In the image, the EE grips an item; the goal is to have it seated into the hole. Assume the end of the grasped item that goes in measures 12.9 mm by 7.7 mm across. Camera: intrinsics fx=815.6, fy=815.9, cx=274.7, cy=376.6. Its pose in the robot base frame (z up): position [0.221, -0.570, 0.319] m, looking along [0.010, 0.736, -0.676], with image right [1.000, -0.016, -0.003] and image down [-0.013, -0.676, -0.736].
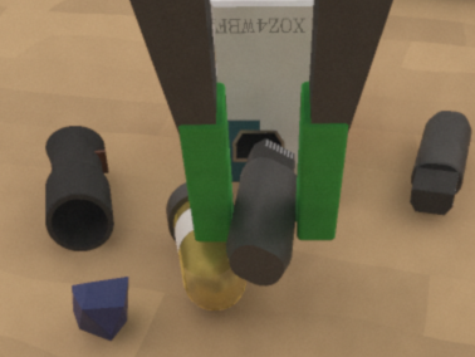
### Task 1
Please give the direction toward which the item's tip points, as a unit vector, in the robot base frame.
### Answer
[0.09, 1.00, 0.00]
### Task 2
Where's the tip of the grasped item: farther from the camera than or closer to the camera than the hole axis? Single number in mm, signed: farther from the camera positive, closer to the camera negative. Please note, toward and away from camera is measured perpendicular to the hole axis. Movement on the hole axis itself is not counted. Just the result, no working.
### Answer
0.0
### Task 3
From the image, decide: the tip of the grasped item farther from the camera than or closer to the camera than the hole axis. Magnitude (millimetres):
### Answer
0.0 mm
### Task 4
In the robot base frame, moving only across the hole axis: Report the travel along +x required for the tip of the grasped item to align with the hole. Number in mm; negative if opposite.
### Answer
-4.3
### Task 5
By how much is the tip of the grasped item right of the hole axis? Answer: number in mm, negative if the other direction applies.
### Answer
4.3
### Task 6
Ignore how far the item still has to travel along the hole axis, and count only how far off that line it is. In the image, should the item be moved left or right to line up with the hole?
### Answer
Left
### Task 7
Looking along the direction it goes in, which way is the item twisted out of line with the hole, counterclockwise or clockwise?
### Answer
It's twisted 27° clockwise out of line.
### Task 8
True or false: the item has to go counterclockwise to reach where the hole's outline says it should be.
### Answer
True.
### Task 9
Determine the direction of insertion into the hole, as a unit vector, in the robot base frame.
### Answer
[0.00, 1.00, 0.00]
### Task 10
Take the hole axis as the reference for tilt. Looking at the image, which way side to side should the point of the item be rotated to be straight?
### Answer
Left
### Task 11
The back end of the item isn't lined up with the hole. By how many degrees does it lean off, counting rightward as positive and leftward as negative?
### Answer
-5°
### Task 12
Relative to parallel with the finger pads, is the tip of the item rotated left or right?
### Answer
Right
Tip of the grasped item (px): [274, 156]
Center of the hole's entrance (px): [258, 145]
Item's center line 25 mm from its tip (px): [266, 202]
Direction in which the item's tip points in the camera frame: [0.07, -0.67, 0.73]
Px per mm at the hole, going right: 3.5
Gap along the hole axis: 6.6 mm
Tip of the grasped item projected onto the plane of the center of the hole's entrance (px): [273, 145]
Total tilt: 5°
